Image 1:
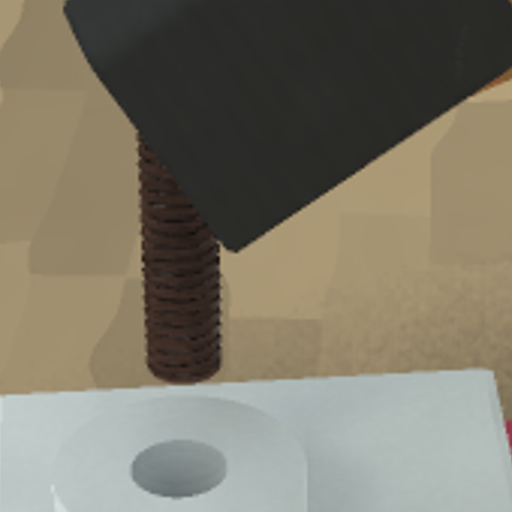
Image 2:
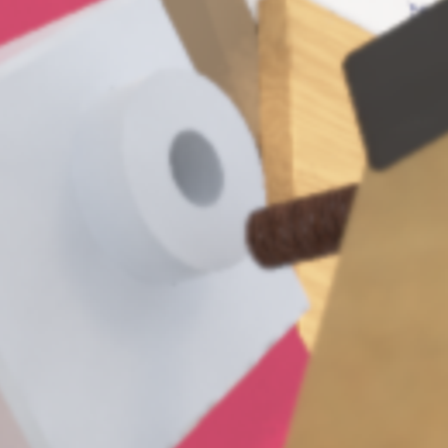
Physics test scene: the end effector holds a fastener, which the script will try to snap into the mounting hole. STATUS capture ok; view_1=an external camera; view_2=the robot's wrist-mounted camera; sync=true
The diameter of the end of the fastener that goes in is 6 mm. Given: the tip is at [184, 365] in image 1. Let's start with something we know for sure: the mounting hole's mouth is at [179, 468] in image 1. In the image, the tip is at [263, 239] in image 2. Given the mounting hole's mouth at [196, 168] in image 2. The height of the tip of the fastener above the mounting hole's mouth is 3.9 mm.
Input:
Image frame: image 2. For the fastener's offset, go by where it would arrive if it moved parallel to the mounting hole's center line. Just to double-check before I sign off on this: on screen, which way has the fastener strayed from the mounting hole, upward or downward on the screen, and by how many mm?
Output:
Downward, 8.0 mm
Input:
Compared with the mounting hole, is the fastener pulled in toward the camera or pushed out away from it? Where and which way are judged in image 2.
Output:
Pushed out
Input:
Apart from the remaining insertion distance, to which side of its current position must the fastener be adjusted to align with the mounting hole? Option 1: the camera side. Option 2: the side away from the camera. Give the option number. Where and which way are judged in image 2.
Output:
1
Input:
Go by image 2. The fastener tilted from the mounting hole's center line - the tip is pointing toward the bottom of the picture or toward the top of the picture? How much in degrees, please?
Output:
2° up
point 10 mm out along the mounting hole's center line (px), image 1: [173, 359]
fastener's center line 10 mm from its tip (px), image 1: [180, 253]
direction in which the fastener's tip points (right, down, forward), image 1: [0.02, 0.80, 0.60]
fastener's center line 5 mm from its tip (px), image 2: [306, 228]
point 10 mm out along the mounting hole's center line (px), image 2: [281, 139]
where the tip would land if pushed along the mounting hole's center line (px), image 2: [230, 249]
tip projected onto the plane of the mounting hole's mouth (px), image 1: [186, 407]
